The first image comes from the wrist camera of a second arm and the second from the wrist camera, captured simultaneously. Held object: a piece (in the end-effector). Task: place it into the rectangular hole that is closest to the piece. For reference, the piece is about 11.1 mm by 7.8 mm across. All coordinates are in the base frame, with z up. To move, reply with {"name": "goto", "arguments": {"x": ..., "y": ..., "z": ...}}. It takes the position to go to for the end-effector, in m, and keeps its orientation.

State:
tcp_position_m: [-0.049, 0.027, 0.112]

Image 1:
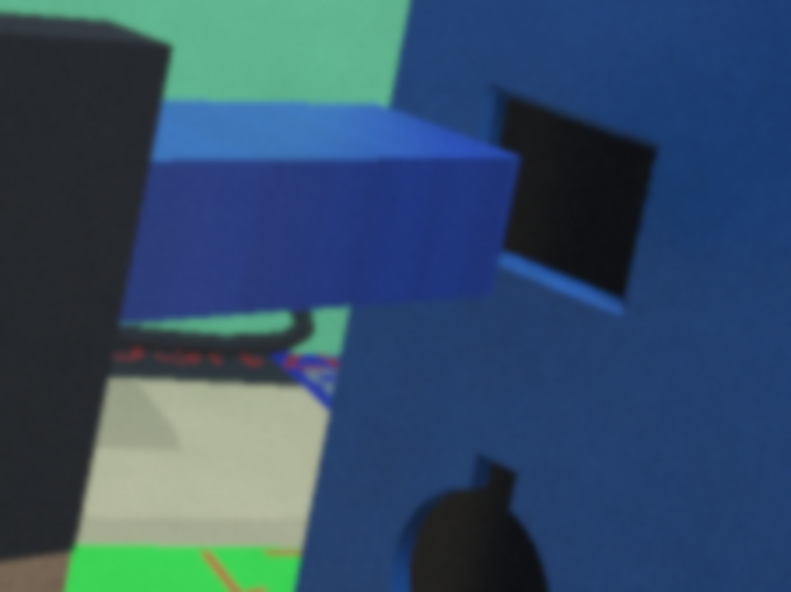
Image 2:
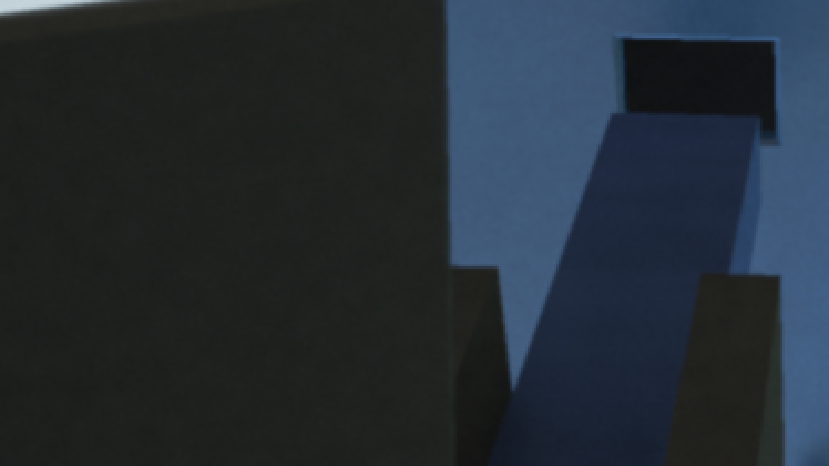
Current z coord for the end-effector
0.112 m
